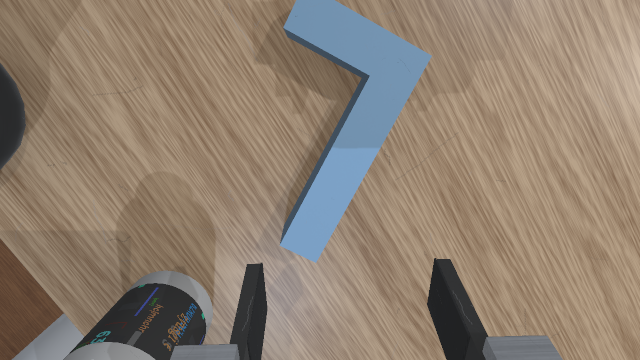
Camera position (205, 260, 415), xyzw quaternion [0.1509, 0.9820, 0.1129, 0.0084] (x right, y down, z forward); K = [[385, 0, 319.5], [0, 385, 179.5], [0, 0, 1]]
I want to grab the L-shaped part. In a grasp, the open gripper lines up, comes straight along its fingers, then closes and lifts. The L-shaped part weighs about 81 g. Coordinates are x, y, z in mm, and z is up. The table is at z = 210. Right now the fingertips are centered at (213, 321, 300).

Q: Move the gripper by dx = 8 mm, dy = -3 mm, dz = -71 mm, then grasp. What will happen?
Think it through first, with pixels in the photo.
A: Open fingertips: (266, 216) and (372, 213)
Their height above the table: 19 mm
Way in: clear.
The fingers overlap it by 13 mm from their tips.
Width at the pads: 33 mm
Once gripped, the pads press on it head-on.
Weight: about 81 g
Center of mass: (345, 120)
The pads can hold that.
Answer: It's held firmly, and lifts cleanly.

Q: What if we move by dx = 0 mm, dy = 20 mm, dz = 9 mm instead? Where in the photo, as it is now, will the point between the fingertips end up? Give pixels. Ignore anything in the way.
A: (368, 354)

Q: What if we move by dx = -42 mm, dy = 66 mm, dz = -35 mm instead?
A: (472, 348)

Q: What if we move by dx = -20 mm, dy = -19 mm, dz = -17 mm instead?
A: (383, 199)

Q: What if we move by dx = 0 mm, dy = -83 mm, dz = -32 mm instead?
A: (274, 39)
